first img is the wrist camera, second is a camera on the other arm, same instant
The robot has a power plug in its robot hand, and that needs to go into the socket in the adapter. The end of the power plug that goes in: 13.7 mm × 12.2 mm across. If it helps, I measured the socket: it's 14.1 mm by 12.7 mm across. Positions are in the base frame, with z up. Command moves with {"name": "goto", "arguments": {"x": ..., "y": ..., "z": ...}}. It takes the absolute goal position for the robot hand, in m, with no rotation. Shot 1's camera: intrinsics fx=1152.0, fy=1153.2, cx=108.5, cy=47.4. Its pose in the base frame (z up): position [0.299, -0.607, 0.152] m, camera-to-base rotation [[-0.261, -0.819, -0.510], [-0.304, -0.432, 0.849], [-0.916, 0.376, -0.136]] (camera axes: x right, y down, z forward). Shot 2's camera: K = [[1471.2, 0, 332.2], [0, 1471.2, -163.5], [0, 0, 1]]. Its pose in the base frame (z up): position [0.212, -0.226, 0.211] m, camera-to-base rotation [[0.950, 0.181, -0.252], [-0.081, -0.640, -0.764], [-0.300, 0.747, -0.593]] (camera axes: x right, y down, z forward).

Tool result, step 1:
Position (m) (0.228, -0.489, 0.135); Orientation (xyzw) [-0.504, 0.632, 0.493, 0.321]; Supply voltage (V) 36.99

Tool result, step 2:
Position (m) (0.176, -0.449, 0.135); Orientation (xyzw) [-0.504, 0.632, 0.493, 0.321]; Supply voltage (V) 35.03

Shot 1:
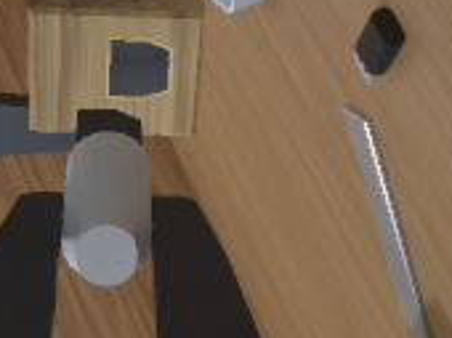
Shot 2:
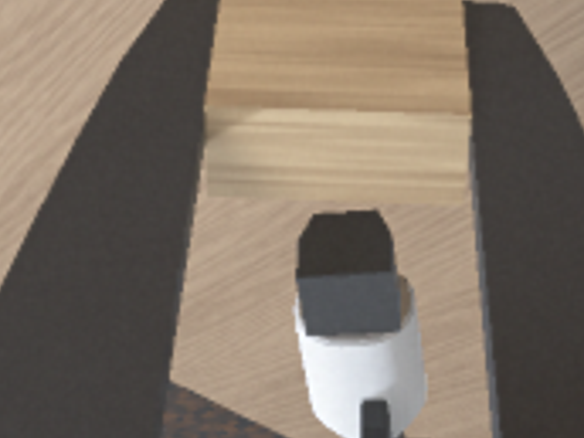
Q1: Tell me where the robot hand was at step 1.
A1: (0.228, -0.489, 0.135)

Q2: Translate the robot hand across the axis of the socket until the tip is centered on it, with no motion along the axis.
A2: {"name": "goto", "arguments": {"x": 0.175, "y": -0.451, "z": 0.129}}

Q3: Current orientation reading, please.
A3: [-0.504, 0.632, 0.493, 0.321]

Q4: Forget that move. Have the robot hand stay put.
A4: {"name": "goto", "arguments": {"x": 0.176, "y": -0.449, "z": 0.135}}
